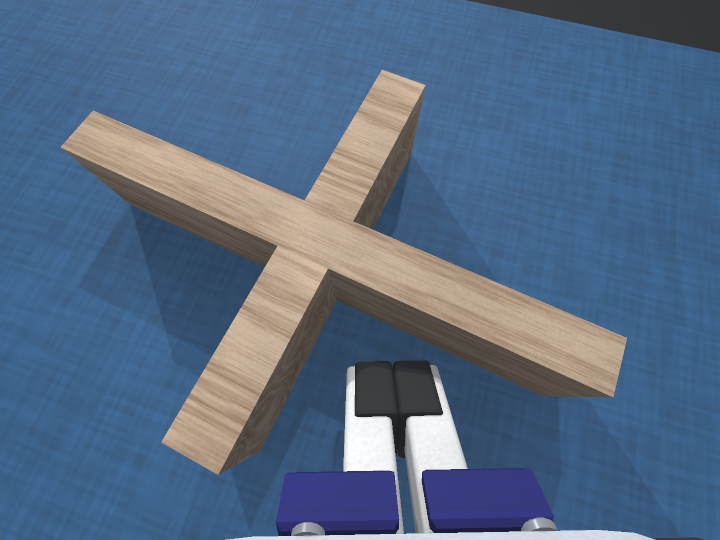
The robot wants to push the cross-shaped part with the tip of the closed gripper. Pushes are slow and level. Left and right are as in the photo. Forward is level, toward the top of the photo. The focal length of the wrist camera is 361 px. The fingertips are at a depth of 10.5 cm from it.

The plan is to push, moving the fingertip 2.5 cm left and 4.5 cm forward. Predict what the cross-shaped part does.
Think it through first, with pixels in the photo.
The push goes from (391, 382) to (312, 240).
In the photo, it goes mostly up.
The center of mass is at (322, 256). Projected to the push's height, it's at (323, 260).
The push's line passes through the center of mass.
Pushing up, through the center of mass, slides it with almost no turn.
Answer: It slides along with almost no turn.

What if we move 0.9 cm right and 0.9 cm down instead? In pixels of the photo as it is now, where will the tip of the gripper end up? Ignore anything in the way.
(419, 383)

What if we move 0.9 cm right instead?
(421, 382)

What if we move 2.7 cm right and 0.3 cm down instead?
(481, 382)
